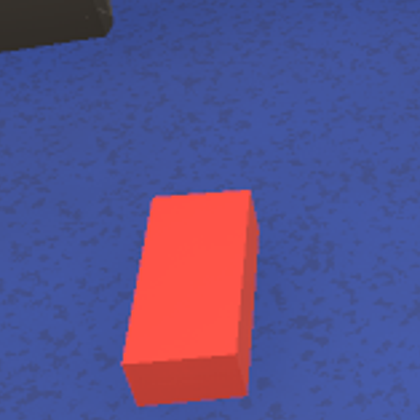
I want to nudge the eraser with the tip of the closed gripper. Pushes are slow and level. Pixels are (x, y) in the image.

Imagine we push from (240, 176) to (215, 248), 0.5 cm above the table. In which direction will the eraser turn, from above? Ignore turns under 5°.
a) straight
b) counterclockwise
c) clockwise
a
